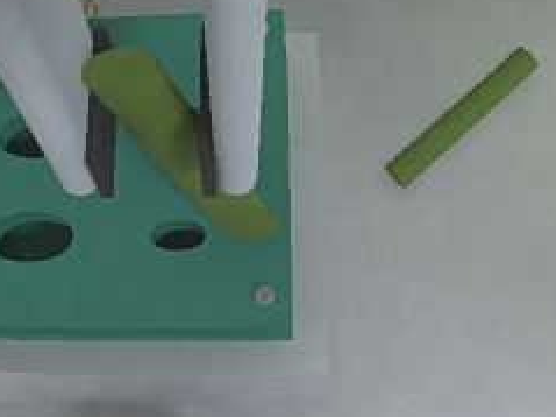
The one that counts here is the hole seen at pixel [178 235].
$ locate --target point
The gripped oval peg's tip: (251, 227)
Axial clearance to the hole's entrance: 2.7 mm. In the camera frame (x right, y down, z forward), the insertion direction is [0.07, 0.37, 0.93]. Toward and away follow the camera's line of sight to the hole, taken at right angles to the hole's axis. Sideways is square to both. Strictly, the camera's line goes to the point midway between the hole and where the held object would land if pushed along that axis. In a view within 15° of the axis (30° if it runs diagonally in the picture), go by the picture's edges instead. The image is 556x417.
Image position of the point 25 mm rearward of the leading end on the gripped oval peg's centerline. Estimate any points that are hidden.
(219, 189)

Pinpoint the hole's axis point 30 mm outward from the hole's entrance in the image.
(154, 190)

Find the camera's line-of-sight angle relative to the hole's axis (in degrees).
17.9

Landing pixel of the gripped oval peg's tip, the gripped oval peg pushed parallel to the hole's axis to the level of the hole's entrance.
(252, 230)

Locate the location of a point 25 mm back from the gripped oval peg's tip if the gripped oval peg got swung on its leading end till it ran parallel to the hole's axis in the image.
(242, 189)

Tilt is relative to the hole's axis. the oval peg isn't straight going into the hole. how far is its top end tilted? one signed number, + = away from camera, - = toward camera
+3.8°

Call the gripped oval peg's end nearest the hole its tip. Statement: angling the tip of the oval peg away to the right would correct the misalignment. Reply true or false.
false

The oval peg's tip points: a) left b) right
b

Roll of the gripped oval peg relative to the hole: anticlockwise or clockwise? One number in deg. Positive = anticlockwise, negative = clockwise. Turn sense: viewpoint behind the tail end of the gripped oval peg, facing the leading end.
0.4

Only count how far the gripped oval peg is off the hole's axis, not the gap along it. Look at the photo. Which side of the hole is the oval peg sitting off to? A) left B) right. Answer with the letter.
B

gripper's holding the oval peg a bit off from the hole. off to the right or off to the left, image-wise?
to the right
